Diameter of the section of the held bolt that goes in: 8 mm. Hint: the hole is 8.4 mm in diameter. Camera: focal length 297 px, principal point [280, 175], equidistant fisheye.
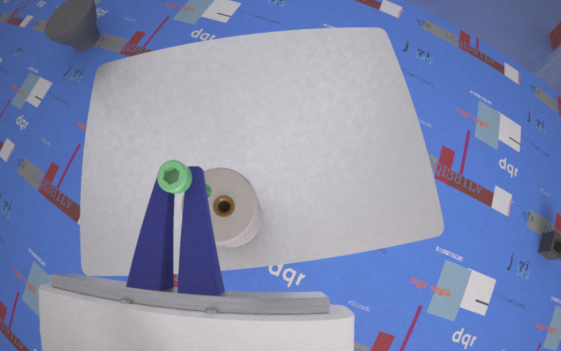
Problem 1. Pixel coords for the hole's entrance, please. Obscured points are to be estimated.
[223, 206]
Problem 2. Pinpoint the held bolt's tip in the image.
[205, 191]
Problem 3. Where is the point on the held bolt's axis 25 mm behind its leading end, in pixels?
[191, 185]
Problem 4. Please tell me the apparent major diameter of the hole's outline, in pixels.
12
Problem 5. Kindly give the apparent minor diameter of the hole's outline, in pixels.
12
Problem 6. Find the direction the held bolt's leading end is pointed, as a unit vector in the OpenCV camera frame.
[0.00, 0.17, 0.99]
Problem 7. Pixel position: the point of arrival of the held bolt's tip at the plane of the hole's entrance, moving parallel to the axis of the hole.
[220, 204]
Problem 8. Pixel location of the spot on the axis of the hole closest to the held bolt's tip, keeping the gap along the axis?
[209, 192]
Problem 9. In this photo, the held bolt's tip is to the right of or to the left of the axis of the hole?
Left
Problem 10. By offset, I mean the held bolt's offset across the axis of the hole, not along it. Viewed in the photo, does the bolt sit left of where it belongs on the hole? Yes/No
Yes
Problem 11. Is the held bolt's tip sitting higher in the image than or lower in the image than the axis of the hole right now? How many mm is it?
0.7 mm higher
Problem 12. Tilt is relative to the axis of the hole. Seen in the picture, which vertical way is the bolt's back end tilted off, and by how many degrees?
Down, 6°
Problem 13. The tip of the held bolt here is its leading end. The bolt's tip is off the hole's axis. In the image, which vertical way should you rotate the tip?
Down
